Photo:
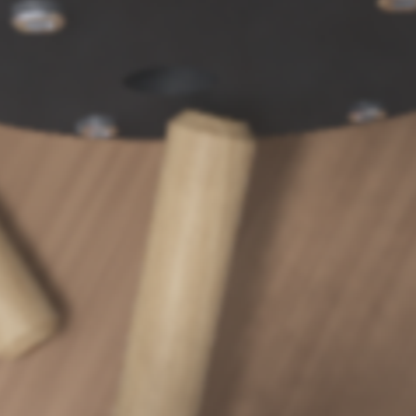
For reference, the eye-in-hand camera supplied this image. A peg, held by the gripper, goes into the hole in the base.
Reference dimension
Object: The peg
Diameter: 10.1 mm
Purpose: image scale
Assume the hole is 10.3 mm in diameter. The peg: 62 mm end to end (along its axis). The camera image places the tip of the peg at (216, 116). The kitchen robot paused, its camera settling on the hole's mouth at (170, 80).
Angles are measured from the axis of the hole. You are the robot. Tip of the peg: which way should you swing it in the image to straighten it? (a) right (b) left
b
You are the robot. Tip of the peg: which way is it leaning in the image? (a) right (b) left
a
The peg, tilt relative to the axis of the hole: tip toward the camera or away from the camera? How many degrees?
Toward, 20 degrees
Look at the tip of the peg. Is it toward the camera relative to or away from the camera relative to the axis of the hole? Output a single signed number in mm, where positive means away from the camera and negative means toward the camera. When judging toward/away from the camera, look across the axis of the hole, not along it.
9.8
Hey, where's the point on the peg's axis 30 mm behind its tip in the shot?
(165, 363)
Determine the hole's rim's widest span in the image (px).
97 px
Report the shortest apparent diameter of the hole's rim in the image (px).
27 px
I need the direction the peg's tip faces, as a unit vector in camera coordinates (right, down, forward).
[0.21, -0.94, -0.28]
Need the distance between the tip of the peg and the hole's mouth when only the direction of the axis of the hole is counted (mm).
1.5 mm
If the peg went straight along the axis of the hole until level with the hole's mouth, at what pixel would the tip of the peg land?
(215, 102)
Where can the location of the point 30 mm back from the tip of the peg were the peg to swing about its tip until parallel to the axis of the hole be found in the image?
(231, 379)
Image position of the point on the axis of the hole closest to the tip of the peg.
(171, 95)
